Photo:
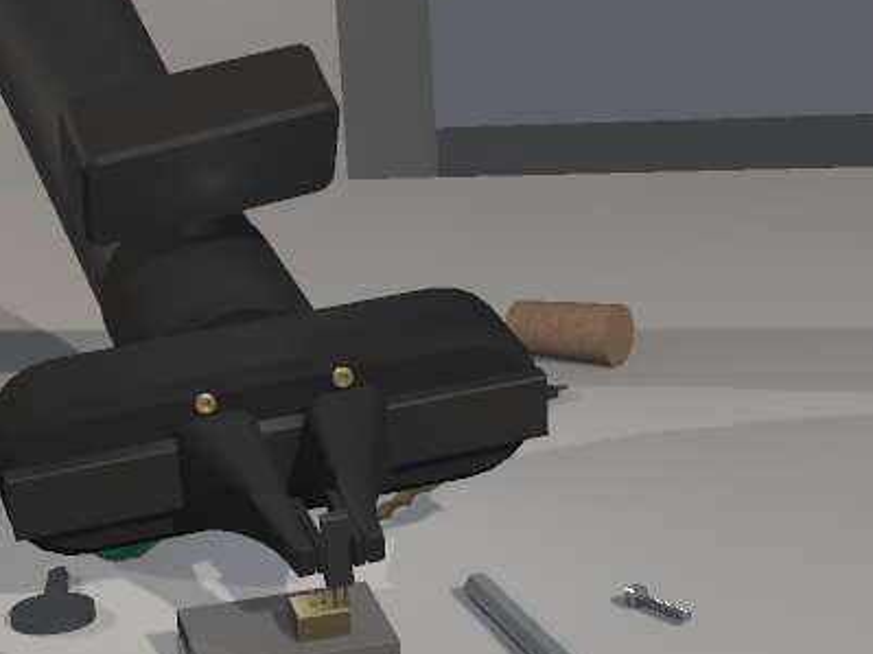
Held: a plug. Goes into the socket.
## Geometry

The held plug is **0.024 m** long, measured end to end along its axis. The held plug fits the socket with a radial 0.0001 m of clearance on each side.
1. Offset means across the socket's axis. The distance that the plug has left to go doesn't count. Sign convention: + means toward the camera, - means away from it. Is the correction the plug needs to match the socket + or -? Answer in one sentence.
The correction is -.

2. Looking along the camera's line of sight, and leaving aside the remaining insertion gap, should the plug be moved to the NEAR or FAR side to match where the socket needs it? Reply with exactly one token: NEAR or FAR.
FAR

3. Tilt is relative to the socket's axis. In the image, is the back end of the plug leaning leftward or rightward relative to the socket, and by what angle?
Leftward, 2°

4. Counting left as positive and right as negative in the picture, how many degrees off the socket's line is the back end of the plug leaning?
2°

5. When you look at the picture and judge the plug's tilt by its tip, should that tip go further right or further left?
The tip should go further left.

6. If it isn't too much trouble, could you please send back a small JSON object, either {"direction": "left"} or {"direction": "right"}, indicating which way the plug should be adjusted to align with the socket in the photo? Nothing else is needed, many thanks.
{"direction": "left"}
